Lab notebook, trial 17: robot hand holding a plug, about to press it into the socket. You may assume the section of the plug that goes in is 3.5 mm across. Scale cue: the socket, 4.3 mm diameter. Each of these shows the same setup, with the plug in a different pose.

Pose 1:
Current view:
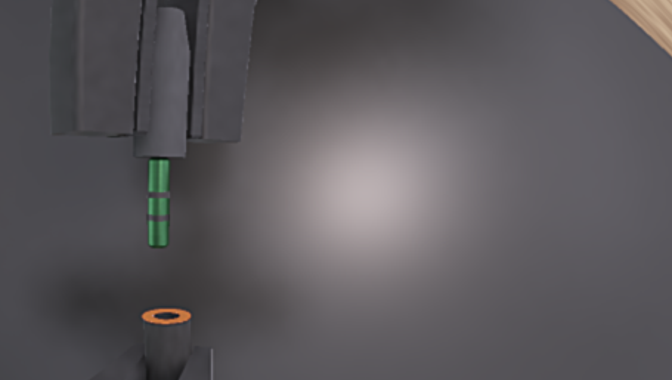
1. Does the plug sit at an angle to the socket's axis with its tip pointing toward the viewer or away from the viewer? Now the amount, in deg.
0°
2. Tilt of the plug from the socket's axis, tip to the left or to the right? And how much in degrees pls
0°
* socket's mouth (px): (166, 316)
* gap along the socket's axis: 10 mm

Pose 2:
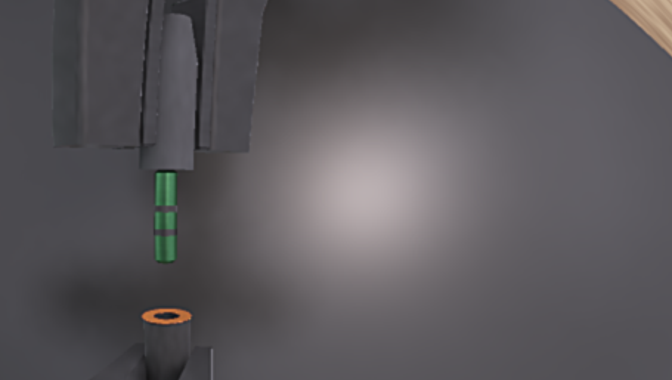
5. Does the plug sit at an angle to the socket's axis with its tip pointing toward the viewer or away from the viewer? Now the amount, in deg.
0°
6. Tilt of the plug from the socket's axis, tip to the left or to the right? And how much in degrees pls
0°
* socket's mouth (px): (166, 316)
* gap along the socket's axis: 9 mm

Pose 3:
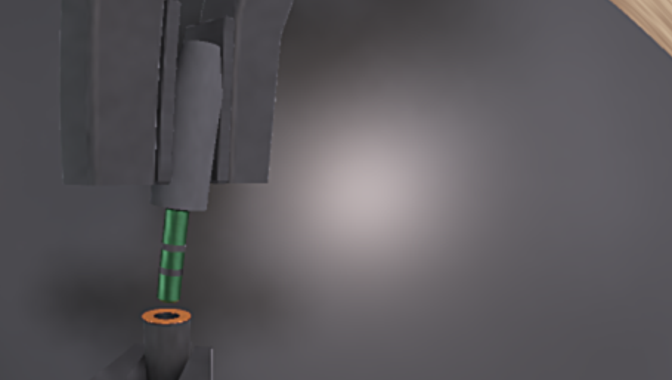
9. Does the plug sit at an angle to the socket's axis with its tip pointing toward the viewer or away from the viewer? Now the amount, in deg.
2° away
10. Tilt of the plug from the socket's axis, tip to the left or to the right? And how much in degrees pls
6° left
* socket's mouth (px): (166, 316)
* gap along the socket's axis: 3 mm

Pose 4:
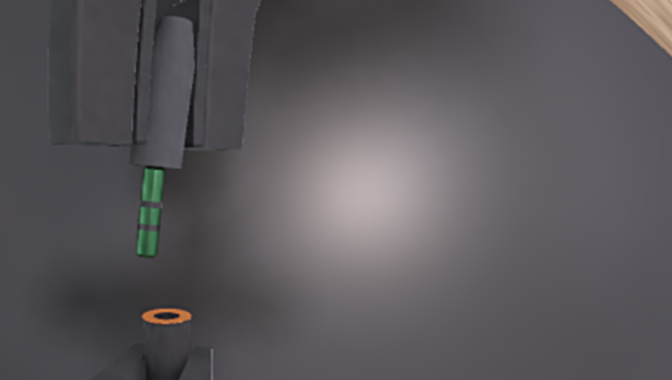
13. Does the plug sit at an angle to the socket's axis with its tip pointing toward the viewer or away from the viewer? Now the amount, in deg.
1° toward
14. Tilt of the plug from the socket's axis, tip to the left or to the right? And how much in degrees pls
5° left
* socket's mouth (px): (166, 316)
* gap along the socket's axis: 9 mm

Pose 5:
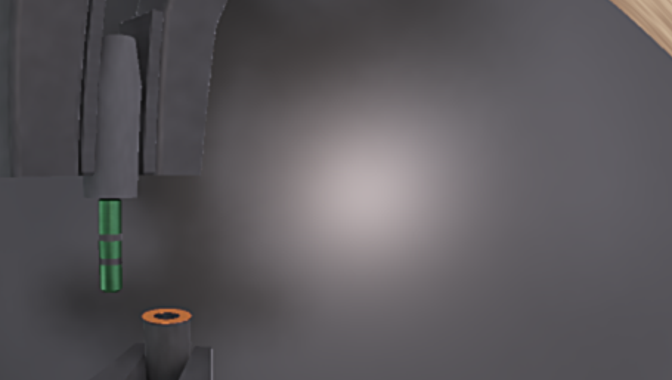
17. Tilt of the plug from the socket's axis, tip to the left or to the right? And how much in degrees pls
0°
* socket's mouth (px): (166, 316)
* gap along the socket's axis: 5 mm

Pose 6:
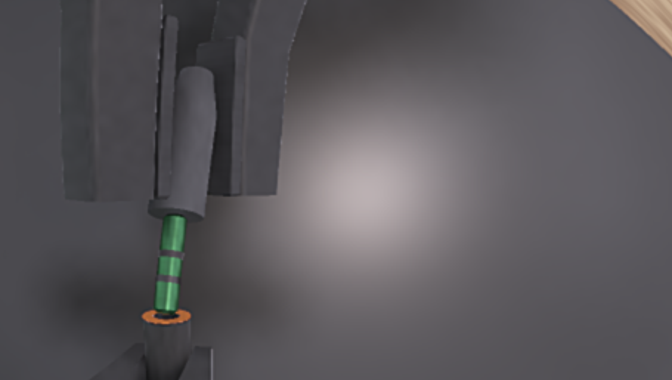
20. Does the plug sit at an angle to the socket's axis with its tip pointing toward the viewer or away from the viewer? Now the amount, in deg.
19° toward
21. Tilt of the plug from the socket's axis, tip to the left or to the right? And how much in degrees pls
7° left
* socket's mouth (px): (166, 316)
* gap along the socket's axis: 3 mm

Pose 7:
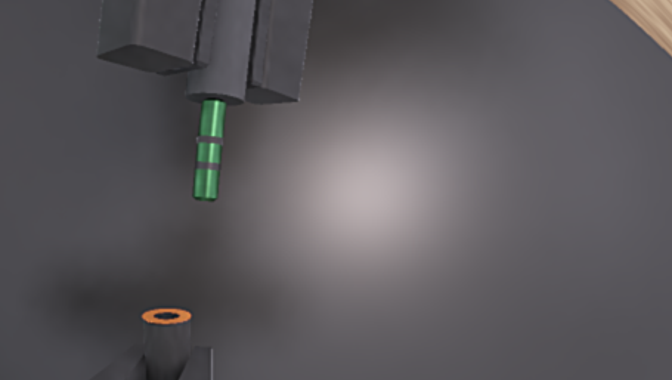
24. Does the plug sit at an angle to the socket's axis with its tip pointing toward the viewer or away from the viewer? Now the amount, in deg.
3° toward
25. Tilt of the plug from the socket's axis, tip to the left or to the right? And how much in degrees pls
4° left
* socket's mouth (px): (166, 316)
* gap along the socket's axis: 18 mm

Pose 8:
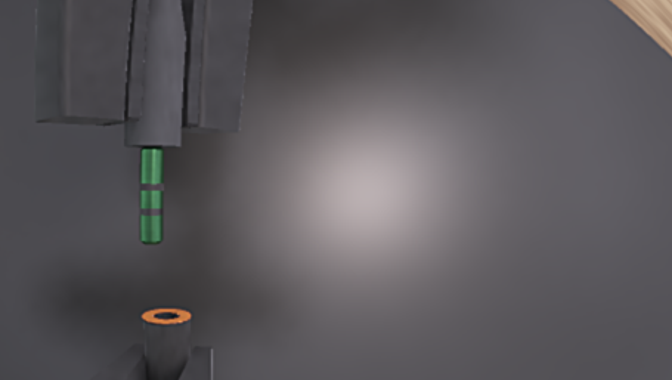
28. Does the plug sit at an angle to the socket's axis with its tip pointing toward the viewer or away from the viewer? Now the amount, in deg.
0°
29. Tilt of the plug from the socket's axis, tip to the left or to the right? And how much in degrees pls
0°
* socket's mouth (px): (166, 316)
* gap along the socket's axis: 12 mm
